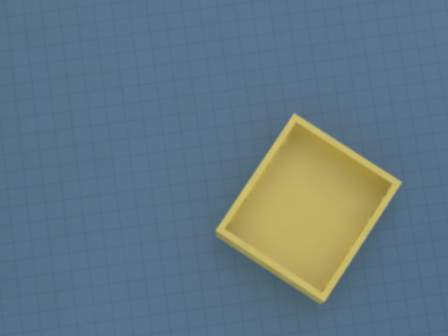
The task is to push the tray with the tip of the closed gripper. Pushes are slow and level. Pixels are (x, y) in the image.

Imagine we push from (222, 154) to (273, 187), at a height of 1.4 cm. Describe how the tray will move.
It slides along with almost no turn.
